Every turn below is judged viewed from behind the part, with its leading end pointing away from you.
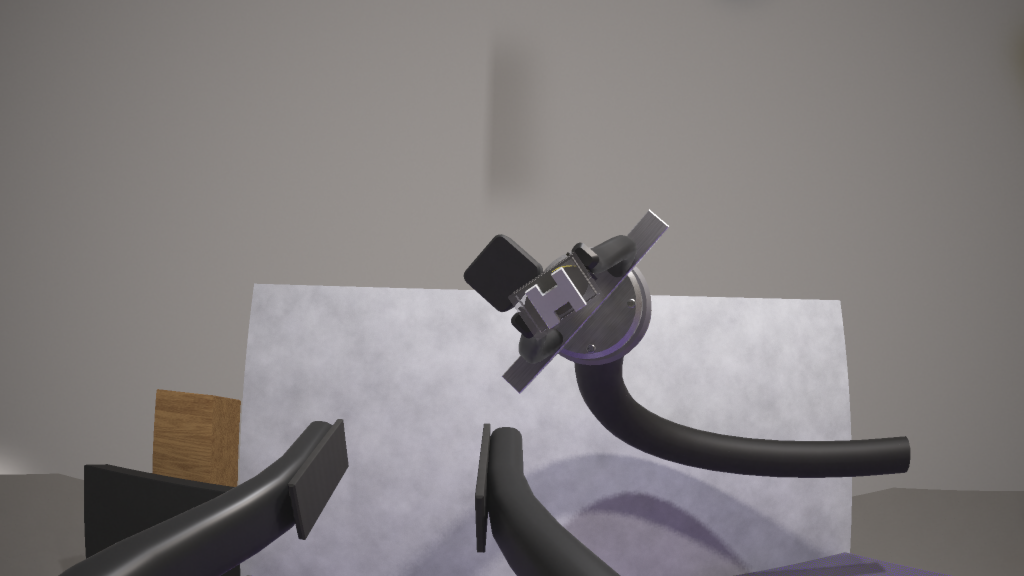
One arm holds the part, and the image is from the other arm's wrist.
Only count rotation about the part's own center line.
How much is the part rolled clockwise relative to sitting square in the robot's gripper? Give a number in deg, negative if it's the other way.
-15
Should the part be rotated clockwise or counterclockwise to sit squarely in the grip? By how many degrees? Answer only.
15° clockwise
